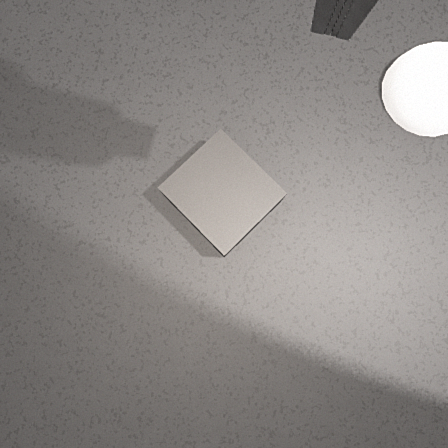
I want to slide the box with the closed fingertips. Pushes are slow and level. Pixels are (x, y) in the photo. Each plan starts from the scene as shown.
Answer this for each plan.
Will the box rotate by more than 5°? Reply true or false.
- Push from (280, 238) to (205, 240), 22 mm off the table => true
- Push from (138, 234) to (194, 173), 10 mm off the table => true
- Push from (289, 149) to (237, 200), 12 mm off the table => true
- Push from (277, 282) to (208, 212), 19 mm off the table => true
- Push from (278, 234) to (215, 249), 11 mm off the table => true
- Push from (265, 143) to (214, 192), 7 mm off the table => true
